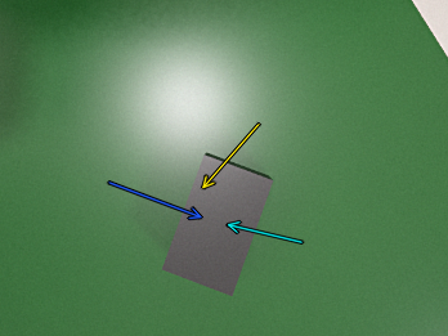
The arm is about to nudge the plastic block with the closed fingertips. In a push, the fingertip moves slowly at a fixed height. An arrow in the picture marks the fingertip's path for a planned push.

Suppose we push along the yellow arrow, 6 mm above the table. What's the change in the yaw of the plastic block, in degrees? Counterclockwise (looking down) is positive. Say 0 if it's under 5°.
17
